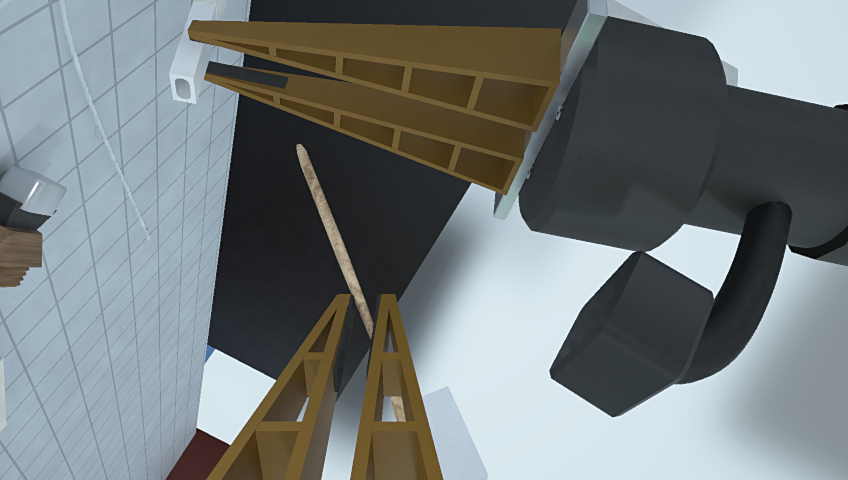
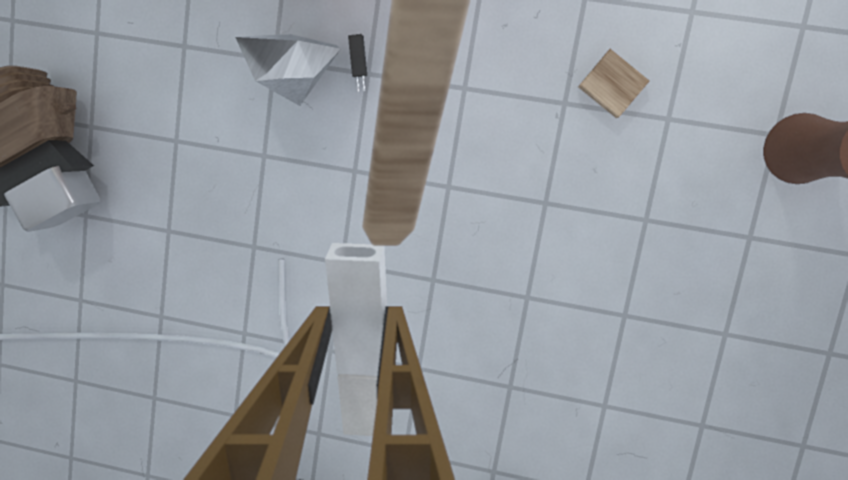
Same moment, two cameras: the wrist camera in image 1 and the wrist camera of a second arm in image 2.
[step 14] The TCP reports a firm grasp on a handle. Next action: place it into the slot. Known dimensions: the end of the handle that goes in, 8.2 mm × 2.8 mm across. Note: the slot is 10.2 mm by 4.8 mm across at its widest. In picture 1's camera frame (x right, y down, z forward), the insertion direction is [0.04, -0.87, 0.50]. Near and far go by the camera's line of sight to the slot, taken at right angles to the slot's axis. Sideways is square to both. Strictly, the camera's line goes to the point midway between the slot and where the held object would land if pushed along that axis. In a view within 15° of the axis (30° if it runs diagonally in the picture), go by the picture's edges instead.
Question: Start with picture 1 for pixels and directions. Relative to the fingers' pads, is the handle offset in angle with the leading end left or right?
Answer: left

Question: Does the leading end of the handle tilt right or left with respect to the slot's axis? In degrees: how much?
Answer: left, 19.5°

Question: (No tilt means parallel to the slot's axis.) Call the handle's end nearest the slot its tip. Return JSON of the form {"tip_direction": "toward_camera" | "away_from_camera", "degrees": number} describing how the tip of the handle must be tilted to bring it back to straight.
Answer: {"tip_direction": "toward_camera", "degrees": 16.1}

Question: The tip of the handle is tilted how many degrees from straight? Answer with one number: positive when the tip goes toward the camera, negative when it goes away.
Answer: -16.1°

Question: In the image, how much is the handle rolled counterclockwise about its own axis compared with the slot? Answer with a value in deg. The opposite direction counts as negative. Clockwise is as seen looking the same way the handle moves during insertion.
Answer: 14.7

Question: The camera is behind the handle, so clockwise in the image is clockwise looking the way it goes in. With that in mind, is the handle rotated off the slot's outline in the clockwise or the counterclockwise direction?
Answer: It's rotated off in the counterclockwise direction.

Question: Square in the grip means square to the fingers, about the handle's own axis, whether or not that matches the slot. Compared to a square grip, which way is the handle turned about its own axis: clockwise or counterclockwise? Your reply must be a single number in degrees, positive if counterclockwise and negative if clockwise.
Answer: 1.3

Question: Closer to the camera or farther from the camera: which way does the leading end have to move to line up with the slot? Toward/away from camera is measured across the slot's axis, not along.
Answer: farther

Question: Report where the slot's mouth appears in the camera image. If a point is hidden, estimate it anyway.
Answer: x=183, y=89

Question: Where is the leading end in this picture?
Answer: x=299, y=149

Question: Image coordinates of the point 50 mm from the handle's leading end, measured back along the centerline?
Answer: x=349, y=273

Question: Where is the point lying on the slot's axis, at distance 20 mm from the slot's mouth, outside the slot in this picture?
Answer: x=168, y=134

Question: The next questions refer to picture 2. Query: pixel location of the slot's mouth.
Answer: x=355, y=251

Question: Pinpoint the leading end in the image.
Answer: x=385, y=241

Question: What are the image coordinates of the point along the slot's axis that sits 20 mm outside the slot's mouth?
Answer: x=349, y=176

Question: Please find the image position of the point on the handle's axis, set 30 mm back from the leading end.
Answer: x=413, y=93

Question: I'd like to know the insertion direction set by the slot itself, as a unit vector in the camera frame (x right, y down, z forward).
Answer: [0.01, 0.87, 0.50]

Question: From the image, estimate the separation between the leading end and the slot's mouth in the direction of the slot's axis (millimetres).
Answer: 27.9 mm

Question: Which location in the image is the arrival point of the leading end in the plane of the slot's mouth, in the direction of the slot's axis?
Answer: x=392, y=375

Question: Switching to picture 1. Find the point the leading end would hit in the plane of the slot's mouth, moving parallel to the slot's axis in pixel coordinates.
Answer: x=311, y=83

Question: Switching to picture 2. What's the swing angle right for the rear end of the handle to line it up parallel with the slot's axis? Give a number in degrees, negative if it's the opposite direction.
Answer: -7.1

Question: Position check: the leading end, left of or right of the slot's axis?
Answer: right

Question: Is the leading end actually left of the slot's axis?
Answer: no
